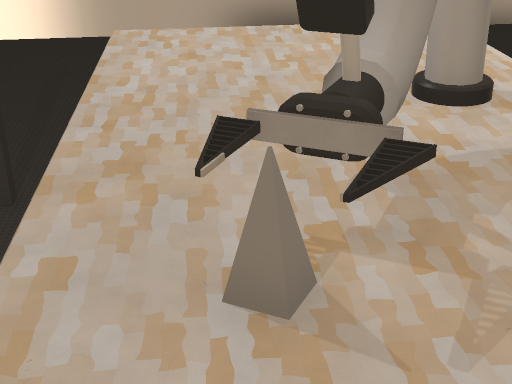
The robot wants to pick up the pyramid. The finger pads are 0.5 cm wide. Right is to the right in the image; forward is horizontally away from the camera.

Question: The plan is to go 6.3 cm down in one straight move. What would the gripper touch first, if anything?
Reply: The table
